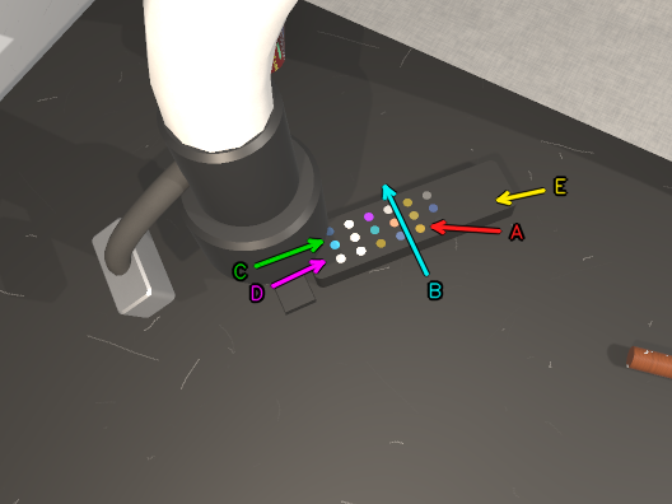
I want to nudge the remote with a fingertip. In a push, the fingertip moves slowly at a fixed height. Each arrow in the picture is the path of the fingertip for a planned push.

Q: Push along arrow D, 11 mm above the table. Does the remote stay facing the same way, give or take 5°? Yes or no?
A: Yes
